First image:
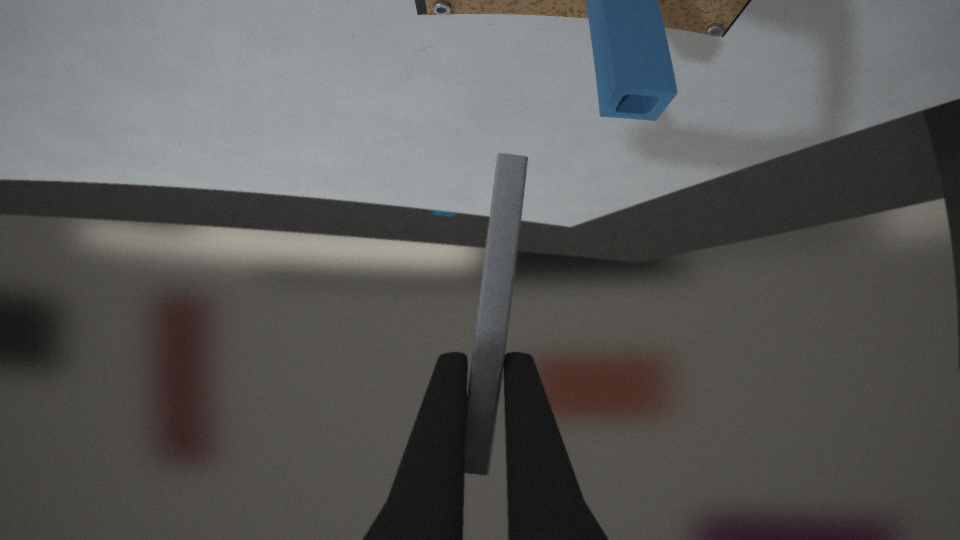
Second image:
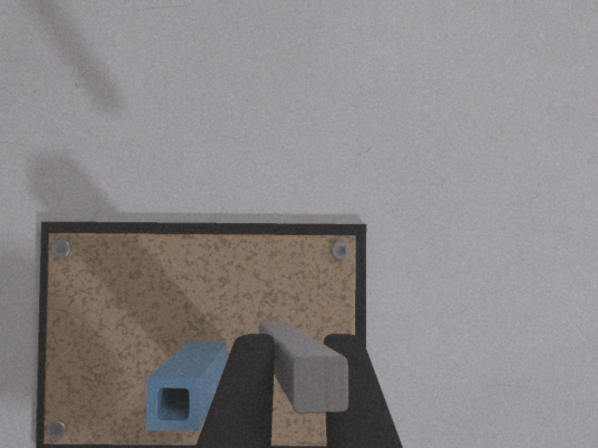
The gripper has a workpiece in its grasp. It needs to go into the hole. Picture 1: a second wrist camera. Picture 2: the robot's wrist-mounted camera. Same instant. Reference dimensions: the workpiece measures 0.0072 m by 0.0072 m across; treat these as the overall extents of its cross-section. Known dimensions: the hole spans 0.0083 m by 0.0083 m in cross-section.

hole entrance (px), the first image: [637, 104]
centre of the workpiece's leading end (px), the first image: [512, 159]
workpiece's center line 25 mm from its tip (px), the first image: [499, 261]
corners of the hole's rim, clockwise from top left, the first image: [624, 94], [661, 97], [648, 114], [614, 112]
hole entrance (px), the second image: [173, 404]
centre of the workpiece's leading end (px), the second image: [273, 336]
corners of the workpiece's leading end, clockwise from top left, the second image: [258, 321], [287, 321], [287, 350], [258, 351]
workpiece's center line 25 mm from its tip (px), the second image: [283, 346]
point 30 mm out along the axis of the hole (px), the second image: [143, 440]
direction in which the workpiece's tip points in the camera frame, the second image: [-0.12, 0.10, 0.99]
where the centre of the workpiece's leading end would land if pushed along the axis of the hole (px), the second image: [274, 332]
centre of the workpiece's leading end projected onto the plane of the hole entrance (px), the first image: [511, 135]

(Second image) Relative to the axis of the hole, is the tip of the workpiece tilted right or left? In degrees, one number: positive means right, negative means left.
-7.1

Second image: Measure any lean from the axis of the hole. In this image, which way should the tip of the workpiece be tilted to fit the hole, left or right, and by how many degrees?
Right, 7.1 degrees

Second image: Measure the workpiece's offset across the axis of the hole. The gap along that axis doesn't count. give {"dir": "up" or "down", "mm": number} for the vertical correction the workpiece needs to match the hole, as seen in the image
{"dir": "down", "mm": 18.4}

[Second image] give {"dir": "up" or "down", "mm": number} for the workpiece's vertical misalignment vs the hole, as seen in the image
{"dir": "up", "mm": 18.4}

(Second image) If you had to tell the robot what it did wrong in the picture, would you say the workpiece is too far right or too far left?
I'd say it's too far right.

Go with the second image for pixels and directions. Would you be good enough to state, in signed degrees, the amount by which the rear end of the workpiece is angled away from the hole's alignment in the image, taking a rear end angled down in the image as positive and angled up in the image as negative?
-3.3°
